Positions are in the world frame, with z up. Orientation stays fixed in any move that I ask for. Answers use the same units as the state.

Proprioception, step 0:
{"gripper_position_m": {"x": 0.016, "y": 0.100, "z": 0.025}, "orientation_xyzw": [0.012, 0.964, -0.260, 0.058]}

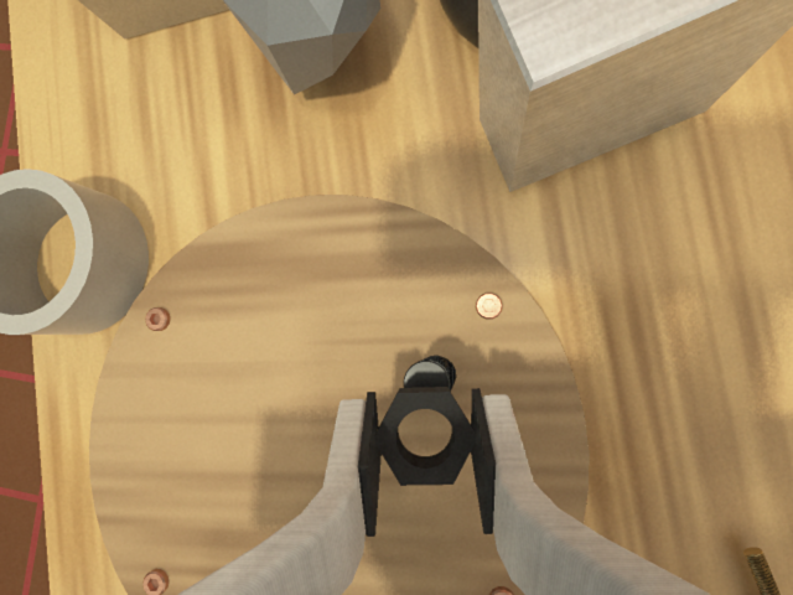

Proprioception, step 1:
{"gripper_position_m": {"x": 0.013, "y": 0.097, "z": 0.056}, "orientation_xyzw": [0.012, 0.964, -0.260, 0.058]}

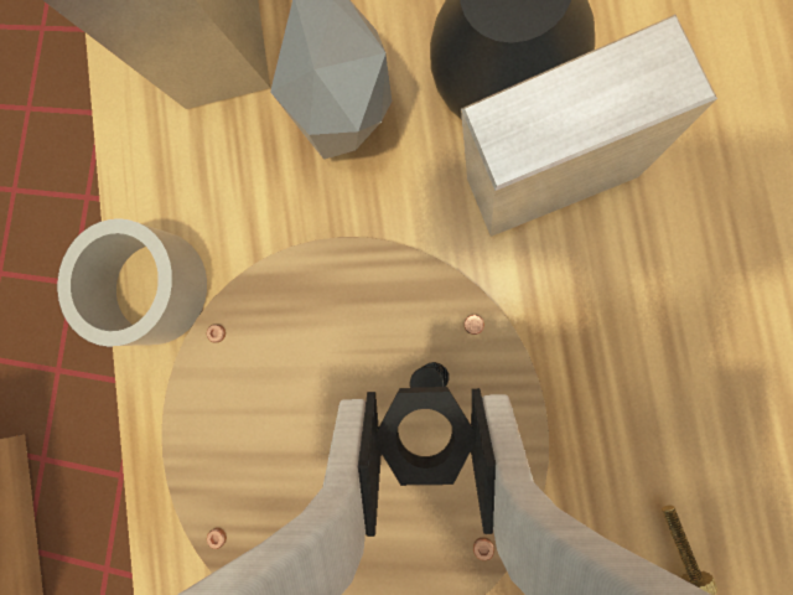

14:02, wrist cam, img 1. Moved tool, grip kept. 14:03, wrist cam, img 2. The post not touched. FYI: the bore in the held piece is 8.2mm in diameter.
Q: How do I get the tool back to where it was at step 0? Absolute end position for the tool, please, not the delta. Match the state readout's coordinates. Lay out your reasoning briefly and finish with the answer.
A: Now at {"x": 0.013, "y": 0.097, "z": 0.056}
Move by {"x": 0.003, "y": 0.003, "z": -0.031}
x: 0.013 + 0.003 = 0.016
y: 0.097 + 0.003 = 0.100
z: 0.056 - 0.031 = 0.025
Answer: {"x": 0.016, "y": 0.100, "z": 0.025}
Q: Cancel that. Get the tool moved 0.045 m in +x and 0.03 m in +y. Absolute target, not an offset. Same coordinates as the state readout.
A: {"x": 0.058, "y": 0.127, "z": 0.056}
